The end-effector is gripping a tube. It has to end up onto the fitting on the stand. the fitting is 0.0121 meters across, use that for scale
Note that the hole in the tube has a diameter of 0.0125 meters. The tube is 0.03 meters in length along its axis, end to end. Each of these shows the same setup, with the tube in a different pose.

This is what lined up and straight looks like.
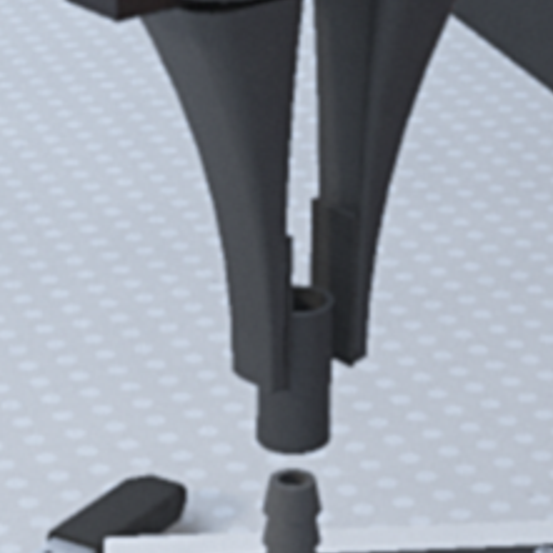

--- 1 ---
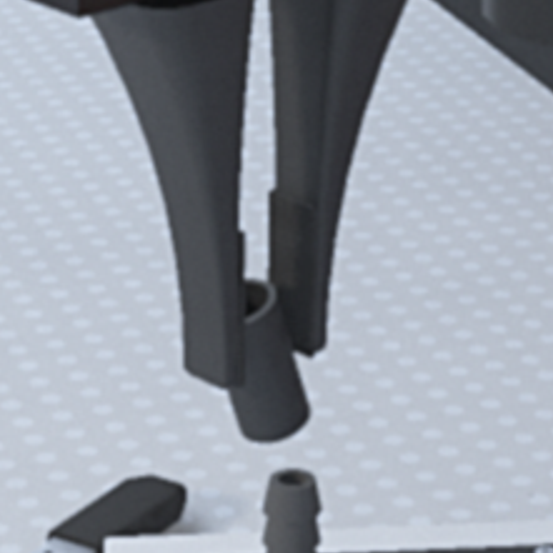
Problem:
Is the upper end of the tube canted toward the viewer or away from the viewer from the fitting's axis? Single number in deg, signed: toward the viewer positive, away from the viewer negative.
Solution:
13

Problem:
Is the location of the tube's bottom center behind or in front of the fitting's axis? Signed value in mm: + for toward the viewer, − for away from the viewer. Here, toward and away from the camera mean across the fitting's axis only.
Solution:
-4

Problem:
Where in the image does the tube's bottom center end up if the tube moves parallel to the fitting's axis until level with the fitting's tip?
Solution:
x=274, y=468

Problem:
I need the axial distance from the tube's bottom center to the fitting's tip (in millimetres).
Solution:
11 mm

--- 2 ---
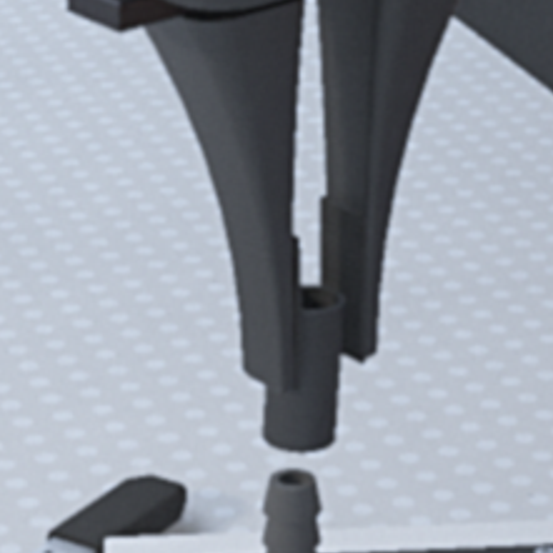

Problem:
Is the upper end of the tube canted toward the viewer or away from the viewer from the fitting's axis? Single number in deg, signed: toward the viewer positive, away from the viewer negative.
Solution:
-2

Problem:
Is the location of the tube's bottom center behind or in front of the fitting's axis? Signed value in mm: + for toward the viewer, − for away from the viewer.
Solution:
-3

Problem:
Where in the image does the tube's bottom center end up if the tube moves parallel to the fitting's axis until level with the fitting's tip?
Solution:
x=298, y=472

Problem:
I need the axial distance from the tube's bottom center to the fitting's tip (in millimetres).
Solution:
7 mm

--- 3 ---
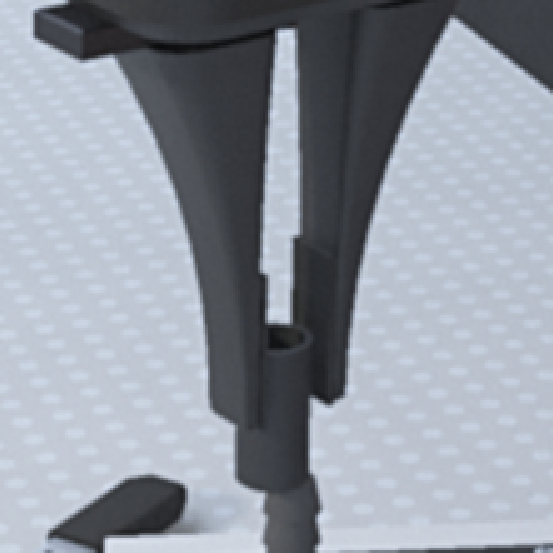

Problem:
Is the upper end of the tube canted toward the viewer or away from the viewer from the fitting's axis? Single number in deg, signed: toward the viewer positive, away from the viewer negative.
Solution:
0

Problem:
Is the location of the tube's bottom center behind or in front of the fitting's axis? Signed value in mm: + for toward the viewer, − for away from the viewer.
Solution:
2

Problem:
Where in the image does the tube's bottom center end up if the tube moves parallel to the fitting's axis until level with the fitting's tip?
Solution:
x=271, y=484

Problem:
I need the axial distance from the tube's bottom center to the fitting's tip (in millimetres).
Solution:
2 mm
